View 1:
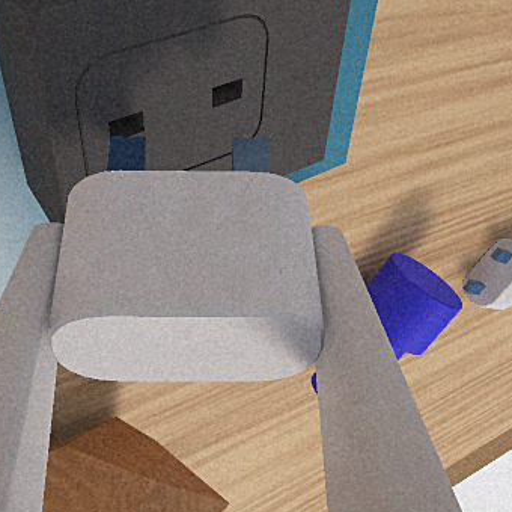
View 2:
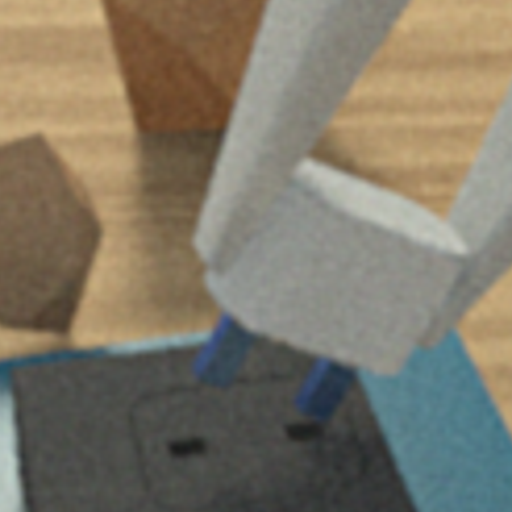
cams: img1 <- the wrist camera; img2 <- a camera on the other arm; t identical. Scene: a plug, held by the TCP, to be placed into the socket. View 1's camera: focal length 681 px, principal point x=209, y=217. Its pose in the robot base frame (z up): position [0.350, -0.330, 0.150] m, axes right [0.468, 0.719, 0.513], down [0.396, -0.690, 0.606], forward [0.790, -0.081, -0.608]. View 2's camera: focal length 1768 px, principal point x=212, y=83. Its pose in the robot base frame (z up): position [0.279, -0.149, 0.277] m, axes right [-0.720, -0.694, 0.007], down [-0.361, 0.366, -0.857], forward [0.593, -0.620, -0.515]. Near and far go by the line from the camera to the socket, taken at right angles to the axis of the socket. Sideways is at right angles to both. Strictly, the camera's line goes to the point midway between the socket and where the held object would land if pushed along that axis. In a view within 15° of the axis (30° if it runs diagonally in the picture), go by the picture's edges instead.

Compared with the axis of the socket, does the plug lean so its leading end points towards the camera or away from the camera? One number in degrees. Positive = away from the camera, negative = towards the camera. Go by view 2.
-16
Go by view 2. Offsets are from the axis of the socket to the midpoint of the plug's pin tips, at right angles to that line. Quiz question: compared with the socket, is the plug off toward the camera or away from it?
Away from it
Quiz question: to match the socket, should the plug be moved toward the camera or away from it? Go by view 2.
Toward it
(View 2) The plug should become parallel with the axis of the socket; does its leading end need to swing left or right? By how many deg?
right, 27°
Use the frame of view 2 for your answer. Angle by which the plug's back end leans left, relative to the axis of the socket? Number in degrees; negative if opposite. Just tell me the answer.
-27
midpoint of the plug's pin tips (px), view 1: x=189, y=142
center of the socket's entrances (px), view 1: x=178, y=109
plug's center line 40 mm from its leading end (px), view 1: x=187, y=339
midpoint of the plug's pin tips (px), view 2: x=260, y=396
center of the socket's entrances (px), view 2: x=246, y=439
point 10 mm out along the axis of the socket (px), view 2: x=247, y=397
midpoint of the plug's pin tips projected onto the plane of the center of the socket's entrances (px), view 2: x=259, y=433
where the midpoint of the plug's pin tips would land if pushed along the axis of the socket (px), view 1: x=166, y=118
